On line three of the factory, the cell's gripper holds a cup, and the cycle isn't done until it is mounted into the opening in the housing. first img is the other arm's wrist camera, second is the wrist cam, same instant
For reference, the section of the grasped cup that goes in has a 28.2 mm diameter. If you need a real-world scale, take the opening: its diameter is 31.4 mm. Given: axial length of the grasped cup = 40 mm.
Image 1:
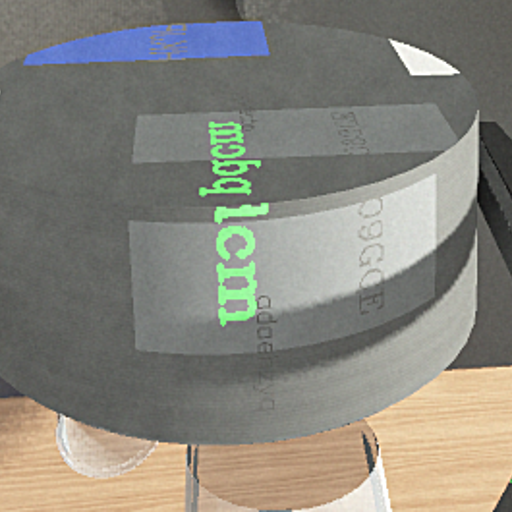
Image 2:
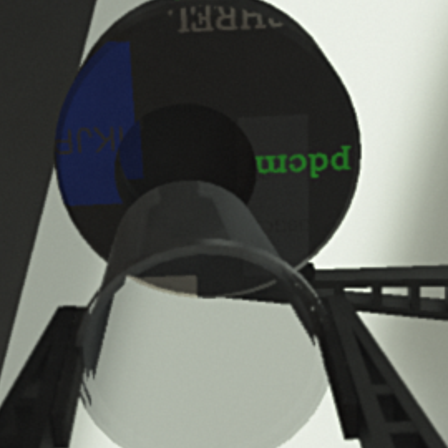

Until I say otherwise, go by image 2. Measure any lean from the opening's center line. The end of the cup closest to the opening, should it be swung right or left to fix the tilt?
It should be swung right.

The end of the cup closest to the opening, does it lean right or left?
It leans left.

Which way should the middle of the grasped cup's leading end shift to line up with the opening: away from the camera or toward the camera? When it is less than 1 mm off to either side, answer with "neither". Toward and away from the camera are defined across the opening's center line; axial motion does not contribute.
Toward

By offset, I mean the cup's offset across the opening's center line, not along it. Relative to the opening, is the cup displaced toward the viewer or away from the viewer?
Away from the viewer

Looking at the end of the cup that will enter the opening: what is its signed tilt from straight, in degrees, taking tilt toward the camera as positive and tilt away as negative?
2°

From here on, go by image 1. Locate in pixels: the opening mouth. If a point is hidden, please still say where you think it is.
x=235, y=272

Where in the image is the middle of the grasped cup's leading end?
x=281, y=447

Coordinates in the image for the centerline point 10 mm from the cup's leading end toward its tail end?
x=286, y=510

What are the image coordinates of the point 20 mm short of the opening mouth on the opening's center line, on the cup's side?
x=240, y=398

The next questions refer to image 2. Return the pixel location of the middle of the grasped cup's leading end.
x=187, y=248

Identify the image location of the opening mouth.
x=185, y=172

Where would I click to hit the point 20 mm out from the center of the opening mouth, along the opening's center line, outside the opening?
x=185, y=205

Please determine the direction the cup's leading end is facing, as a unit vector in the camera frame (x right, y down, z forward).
[-0.04, -0.34, 0.94]

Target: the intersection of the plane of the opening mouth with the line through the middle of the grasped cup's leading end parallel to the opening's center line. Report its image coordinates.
x=187, y=197

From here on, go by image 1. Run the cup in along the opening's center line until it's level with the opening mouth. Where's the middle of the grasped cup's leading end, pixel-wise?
x=276, y=271
